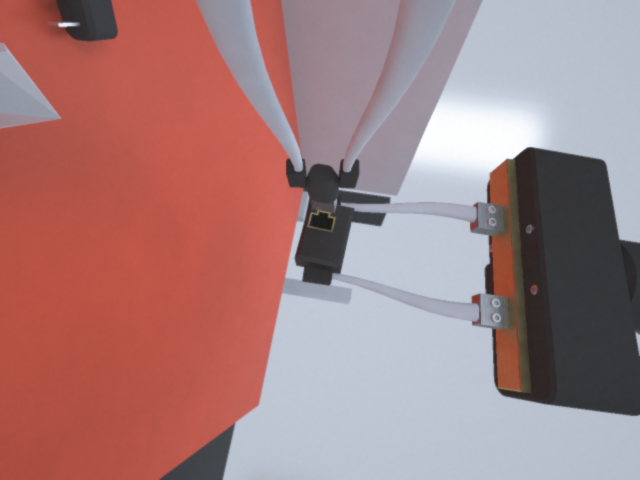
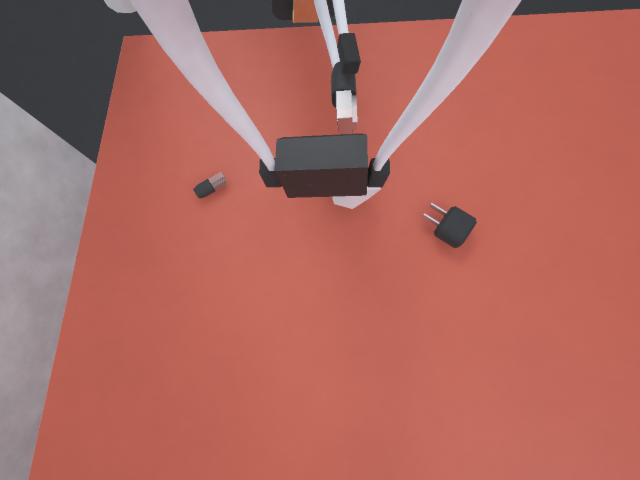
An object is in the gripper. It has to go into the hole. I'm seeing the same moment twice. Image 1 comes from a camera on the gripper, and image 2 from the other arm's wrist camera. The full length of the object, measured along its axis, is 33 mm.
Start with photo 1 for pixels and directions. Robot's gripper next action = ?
Tilt the object's back end 3° right, pivoting on its tip. Shift the object 2 mm left and 4 mm closer to the camera. Then push it straight in.
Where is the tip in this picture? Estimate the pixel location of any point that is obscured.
x=324, y=205
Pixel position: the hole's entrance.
x=321, y=222
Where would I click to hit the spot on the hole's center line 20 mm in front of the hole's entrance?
x=321, y=206
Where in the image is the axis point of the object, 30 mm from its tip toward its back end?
x=321, y=176
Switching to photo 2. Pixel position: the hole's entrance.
x=335, y=153
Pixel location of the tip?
x=345, y=126
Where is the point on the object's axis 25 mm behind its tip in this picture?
x=343, y=82
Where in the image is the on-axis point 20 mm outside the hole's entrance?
x=335, y=114
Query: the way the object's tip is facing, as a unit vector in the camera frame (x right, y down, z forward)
[0.01, 0.94, -0.33]
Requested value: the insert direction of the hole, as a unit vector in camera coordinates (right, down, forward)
[-0.02, 0.96, -0.29]
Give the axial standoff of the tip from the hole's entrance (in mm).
13 mm
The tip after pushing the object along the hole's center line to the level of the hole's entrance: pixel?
x=345, y=151
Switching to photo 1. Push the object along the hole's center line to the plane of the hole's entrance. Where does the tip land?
x=324, y=215
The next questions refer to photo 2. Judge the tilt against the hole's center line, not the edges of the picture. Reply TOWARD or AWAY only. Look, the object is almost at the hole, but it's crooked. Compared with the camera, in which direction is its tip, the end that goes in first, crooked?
TOWARD
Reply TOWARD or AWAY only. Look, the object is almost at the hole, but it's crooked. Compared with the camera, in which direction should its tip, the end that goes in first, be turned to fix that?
AWAY
